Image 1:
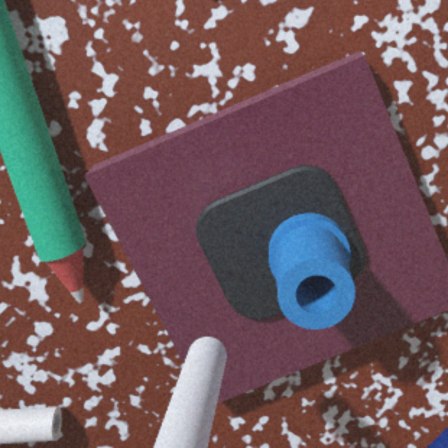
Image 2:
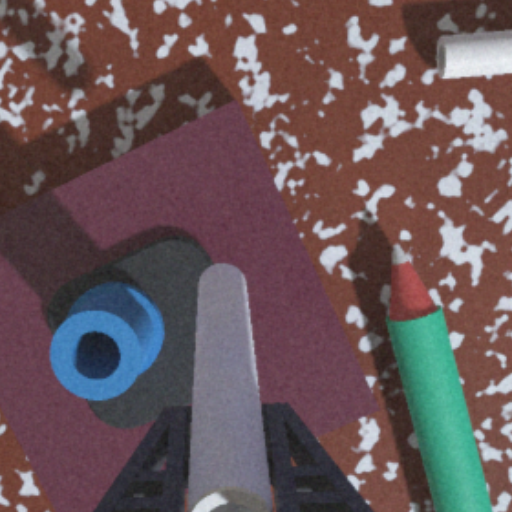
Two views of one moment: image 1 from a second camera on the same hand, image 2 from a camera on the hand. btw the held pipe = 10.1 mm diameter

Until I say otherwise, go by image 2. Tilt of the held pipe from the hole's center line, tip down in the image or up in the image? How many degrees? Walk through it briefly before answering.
Tip at (222, 285)
50 mm back along its center line: (226, 396)
If it were straight, that would be at (208, 341)
The difference has a component of 56.5 px down in the image
At about 6.47 px/mm, that's 56.5 / 6.47 = 8.7 mm
Its tail end leans asin(8.7 / 50) = 10° that way, so its tip points up in the image
Answer: Up, 10°
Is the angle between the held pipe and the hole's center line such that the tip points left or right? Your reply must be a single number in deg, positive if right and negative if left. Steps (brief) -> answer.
Tip at (222, 285)
50 mm back along its center line: (226, 396)
If it were straight, that would be at (208, 341)
The difference has a component of 17.3 px right
At about 6.67 px/mm, that's 17.3 / 6.67 = 2.6 mm
Its tail end leans asin(2.6 / 50) = 3° that way, so its tip points left
Answer: -3
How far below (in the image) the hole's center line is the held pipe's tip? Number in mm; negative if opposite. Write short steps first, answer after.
Tip at (222, 285), hole at (95, 355)
Gap along the axis ≈ 3.0 mm
Pushed straight in, it lands at (222, 283)
Its miss has a component of 73.6 px up in the image
Scale that way ≈ 4.5 px/mm
Offset = 73.6 / 4.5 = 16.4 mm
Answer: -16.4
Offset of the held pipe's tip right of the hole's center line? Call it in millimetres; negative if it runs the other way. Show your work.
Tip at (222, 285), hole at (95, 355)
Gap along the axis ≈ 3.0 mm
Pushed straight in, it lands at (222, 283)
Its miss has a component of 128.0 px right
Scale that way ≈ 4.57 px/mm
Offset = 128.0 / 4.57 = 28.0 mm
Answer: 28.0
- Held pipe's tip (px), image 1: (207, 355)
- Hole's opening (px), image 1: (316, 294)
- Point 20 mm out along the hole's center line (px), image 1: (324, 338)
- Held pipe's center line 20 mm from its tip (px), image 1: (196, 394)
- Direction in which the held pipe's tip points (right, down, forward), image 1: [0.00, -0.03, 1.00]
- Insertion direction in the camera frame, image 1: [-0.04, -0.21, 0.98]
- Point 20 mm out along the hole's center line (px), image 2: (75, 381)
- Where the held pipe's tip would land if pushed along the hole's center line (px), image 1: (208, 349)
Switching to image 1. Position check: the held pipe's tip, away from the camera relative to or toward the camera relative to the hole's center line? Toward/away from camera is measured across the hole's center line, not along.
Away
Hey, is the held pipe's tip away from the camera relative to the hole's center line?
Yes
